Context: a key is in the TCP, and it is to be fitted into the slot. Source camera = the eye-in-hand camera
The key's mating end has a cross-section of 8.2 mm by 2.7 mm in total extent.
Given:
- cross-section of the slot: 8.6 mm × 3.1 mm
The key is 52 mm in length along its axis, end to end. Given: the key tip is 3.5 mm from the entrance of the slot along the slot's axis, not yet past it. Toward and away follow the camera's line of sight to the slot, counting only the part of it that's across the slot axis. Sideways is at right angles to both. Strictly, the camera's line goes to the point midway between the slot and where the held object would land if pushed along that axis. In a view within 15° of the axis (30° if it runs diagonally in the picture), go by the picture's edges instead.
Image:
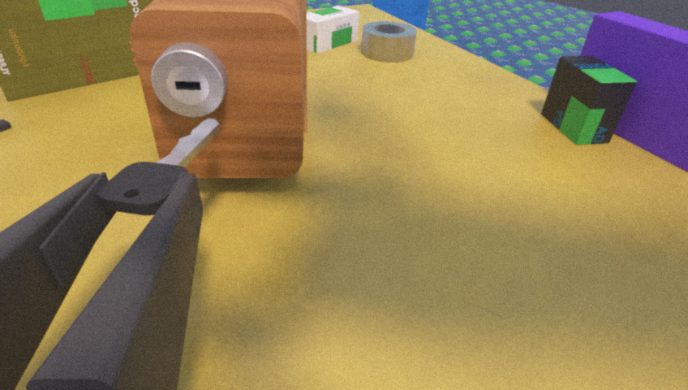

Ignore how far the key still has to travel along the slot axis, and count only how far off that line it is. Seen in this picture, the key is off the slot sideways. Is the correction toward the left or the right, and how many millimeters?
Toward the left, 12.4 mm
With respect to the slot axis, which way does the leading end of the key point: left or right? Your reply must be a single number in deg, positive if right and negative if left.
+14
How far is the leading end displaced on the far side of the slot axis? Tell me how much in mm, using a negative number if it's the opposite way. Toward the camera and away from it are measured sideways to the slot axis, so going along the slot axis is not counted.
+6.9
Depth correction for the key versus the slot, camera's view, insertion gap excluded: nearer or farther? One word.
nearer
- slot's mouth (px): (188, 85)
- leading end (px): (212, 122)
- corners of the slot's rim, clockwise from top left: (174, 81), (199, 81), (201, 90), (176, 89)
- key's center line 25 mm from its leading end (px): (176, 157)
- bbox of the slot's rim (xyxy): [174, 81, 201, 90]
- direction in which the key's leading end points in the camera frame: [0.21, -0.57, 0.80]
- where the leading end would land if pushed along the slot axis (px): (214, 117)
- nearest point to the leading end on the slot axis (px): (185, 89)
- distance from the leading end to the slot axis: 14.2 mm
